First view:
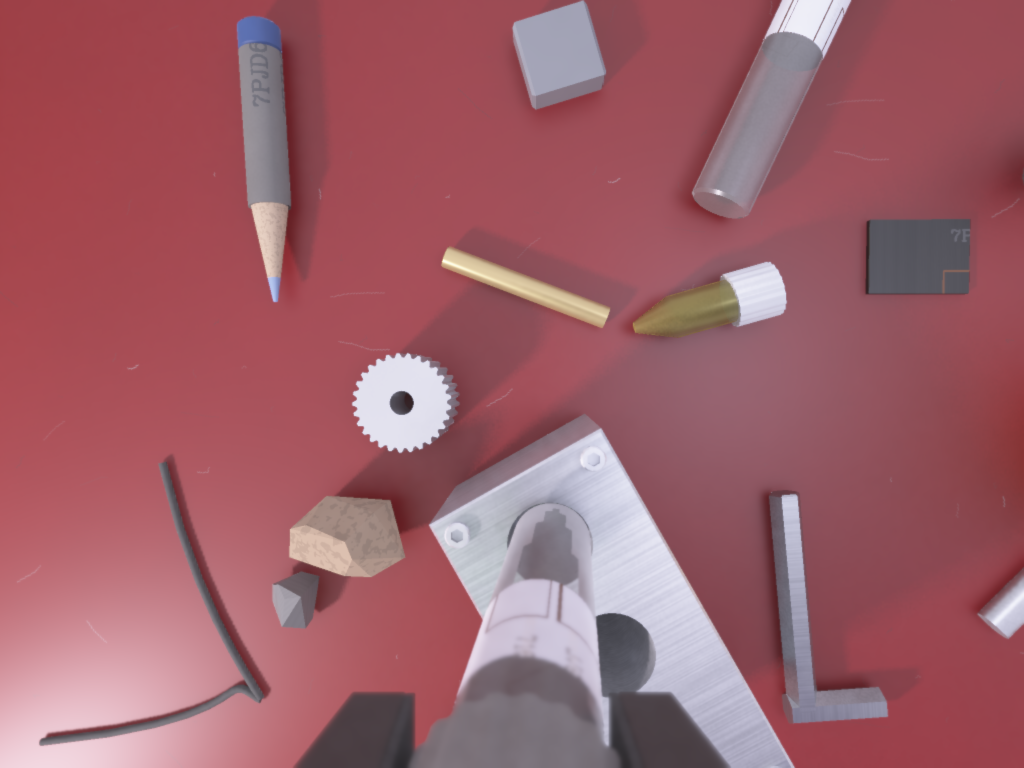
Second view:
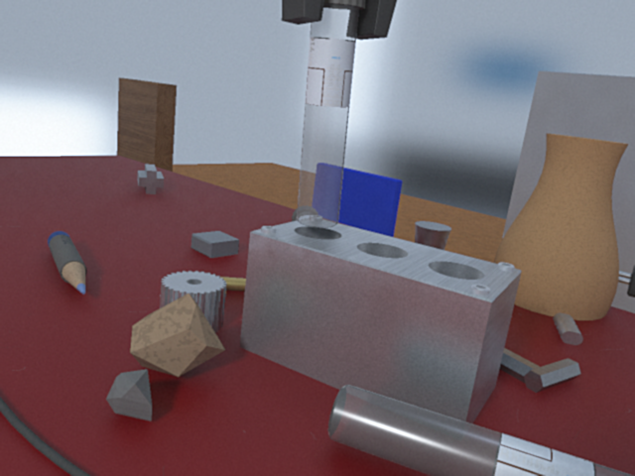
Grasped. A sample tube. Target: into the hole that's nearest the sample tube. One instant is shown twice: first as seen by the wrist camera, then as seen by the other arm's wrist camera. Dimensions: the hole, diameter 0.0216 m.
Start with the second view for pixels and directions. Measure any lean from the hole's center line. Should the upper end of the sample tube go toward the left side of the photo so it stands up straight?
No

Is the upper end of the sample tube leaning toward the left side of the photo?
Yes

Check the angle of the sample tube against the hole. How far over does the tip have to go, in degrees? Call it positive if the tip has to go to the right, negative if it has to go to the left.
-2°

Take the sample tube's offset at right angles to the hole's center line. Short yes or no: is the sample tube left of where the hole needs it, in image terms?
Yes

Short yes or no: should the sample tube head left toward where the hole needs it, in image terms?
No

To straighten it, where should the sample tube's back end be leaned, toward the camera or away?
It should be leaned away from the camera.

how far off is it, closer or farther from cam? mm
farther, 2.3 mm
